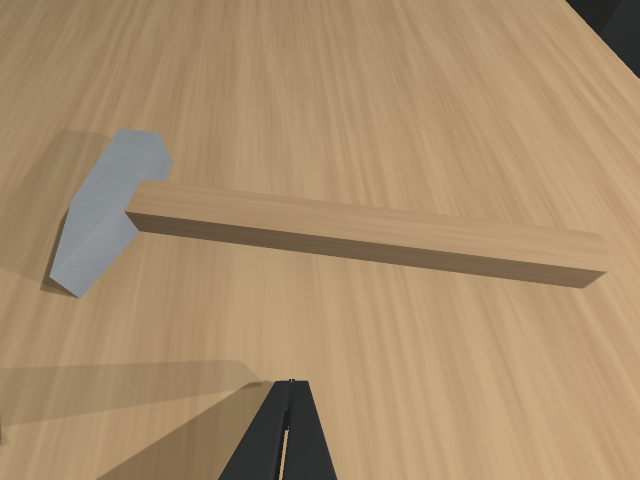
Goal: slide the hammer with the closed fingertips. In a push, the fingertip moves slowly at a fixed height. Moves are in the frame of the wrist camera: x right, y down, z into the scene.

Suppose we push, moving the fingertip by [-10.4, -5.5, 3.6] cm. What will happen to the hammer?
It slides, and turns clockwise by about 30° (seen from above).

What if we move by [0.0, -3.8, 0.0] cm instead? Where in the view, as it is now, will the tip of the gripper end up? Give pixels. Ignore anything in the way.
[292, 274]

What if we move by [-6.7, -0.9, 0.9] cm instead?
[108, 354]

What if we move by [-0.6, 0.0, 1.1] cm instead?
[278, 375]
